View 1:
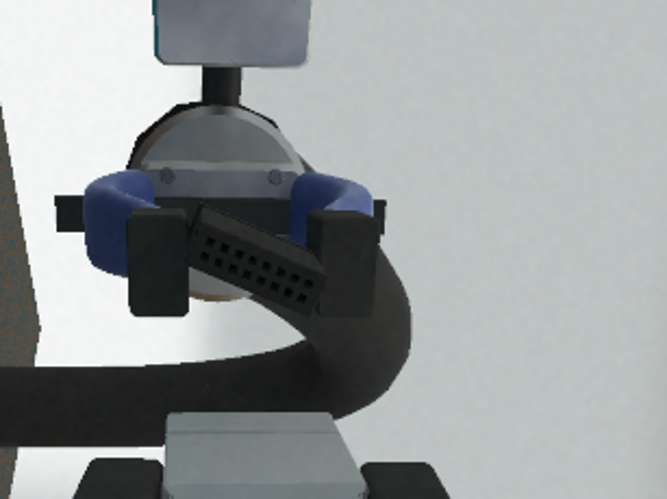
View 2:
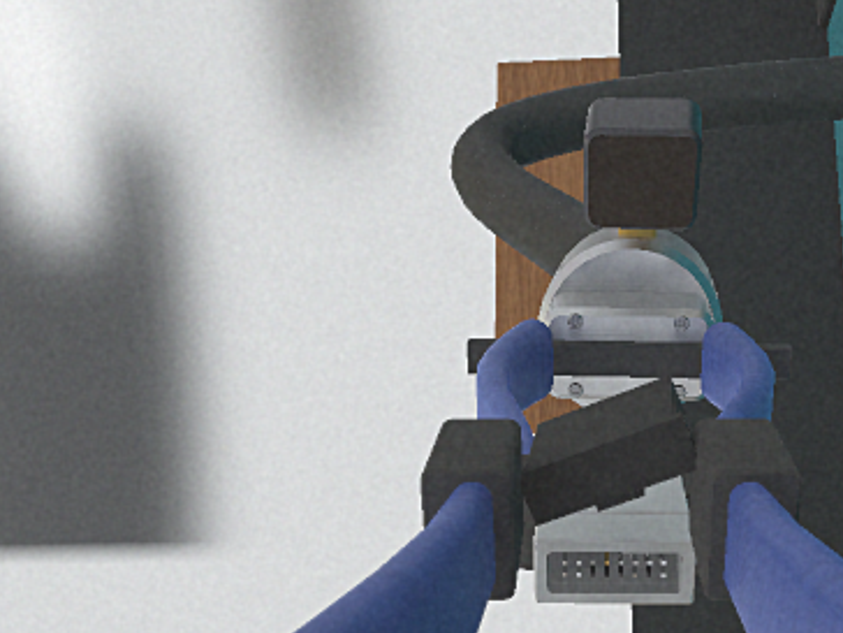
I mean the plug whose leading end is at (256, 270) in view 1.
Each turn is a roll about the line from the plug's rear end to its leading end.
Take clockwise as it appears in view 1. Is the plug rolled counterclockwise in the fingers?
no
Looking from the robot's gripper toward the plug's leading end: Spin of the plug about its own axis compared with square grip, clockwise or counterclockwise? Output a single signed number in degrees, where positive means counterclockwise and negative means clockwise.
22
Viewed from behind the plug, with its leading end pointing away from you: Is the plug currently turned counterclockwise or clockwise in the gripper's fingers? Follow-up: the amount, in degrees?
22 degrees counterclockwise
